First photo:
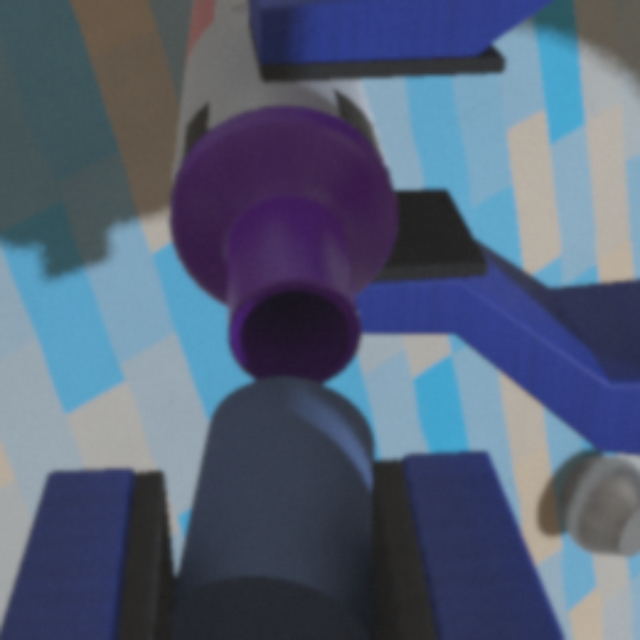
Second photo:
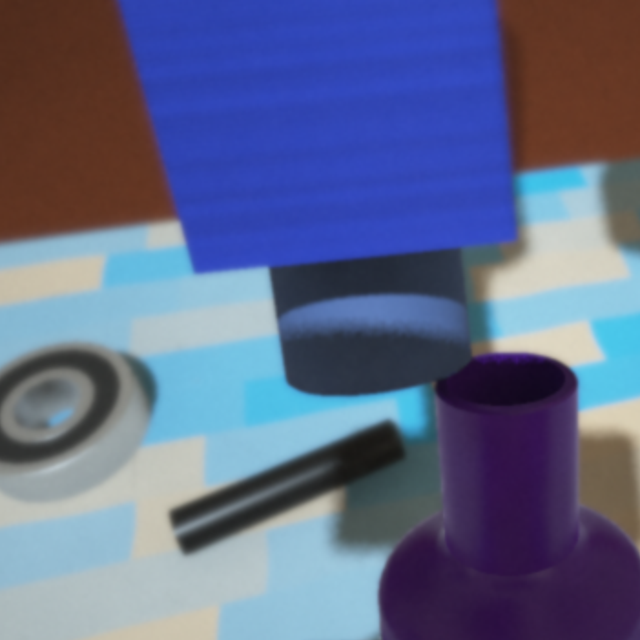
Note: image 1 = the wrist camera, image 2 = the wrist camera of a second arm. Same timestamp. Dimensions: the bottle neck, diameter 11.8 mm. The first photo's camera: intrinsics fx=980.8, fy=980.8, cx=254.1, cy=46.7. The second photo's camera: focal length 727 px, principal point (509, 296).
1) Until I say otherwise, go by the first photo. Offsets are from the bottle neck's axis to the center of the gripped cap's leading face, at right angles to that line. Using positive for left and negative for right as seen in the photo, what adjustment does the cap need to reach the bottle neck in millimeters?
-1.1 mm
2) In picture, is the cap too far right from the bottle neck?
No
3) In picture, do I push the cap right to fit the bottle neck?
Yes
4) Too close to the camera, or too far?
Too far.
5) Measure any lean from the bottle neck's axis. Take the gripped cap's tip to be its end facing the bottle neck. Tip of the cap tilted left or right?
Right
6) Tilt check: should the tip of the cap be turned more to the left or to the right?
left
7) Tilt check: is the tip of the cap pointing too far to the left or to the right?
right
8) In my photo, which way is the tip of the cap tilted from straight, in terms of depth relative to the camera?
Toward the camera
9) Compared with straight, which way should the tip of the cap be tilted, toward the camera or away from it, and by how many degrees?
Away from the camera, 2.5°
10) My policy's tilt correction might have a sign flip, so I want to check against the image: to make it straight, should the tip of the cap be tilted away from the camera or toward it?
The tip should be tilted away from the camera.
